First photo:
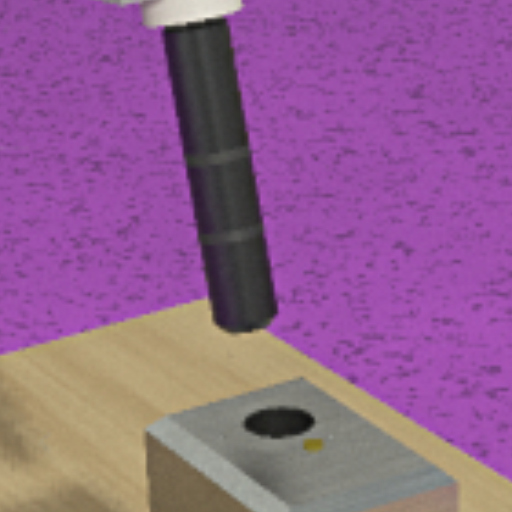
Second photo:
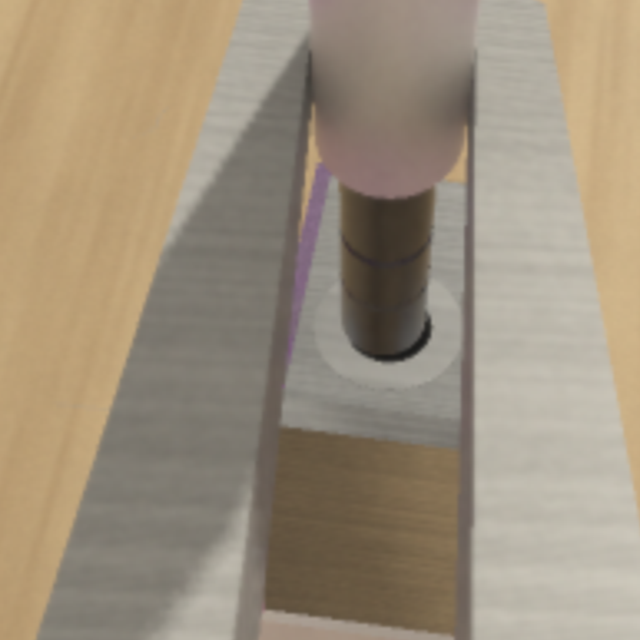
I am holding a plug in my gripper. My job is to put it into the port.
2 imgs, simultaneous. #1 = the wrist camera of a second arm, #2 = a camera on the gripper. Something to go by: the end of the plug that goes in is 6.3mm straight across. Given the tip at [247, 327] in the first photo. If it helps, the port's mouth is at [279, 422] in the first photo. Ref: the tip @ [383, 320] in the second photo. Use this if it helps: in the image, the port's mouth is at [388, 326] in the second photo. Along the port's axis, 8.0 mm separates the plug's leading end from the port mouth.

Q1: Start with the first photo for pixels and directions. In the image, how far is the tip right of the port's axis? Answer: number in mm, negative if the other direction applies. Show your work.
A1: Tip at [247, 327], port at [279, 422]
Gap along the axis ≈ 8.0 mm
Pushed straight in, it lands at [251, 403]
Its miss has a component of 27.3 px left
Scale that way ≈ 10.45 px/mm
Offset = 27.3 / 10.45 = 2.6 mm
So: -2.6
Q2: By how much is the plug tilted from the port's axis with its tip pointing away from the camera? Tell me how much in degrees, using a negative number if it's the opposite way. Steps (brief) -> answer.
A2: If it were straight, the plug would be seen about 66° from end-on
It's seen about 78° from end-on
Its top leans 78 - 66 = 12° away from the camera, so its tip points toward the camera
So: -12
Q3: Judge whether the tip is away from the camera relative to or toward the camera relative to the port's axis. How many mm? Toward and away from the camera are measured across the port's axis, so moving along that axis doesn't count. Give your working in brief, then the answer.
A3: The first photo: tip at [247, 327], port at [279, 422]
The second photo: tip at [383, 320], port at [388, 326]
Let g be the gap along the axis, d the offset away from the first photo's camera, and s the offset to the right in the first photo
s ≈ -2.6 mm
In the first photo it looks 9.2 mm out along the axis: 0.9 g + 0.43 d = 9.2
In the second photo it looks 0.5 mm out along the axis: 0.58 g - 0.67 d + 0.47 s = 0.5
Solving: g = 8.1 mm, d = 4.4 mm
So: 4.4 mm away
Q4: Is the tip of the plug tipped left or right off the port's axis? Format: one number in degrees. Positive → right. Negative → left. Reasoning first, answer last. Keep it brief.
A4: Tip at [247, 327]
20 mm back along its center line: [211, 121]
If it were straight, that would be at [239, 128]
The difference has a component of 27.6 px left
At about 10.78 px/mm, that's 27.6 / 10.78 = 2.6 mm
Its top leans asin(2.6 / 20) = 7° that way, so its tip points right
So: 7
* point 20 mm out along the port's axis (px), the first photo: [271, 226]
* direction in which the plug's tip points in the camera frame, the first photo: [0.18, 0.95, 0.25]
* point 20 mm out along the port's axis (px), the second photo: [397, 163]
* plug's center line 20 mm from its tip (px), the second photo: [387, 201]
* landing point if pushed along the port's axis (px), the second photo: [380, 381]
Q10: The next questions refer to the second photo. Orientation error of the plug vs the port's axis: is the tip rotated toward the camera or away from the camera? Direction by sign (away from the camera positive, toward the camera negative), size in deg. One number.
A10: 13
